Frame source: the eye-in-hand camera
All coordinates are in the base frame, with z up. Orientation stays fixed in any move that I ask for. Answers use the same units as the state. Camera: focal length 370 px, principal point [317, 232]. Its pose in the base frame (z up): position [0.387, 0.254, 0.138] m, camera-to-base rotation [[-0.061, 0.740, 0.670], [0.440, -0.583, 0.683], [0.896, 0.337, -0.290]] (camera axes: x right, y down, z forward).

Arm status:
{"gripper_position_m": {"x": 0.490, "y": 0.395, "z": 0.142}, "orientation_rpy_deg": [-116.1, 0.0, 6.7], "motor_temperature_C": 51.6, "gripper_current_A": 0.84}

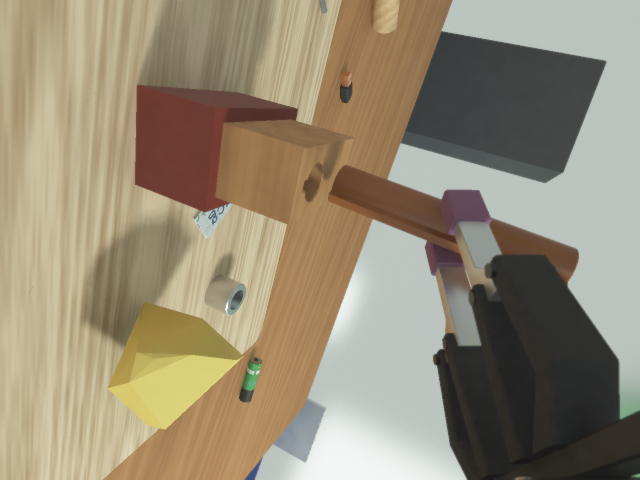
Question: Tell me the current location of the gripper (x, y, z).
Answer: {"x": 0.490, "y": 0.395, "z": 0.142}
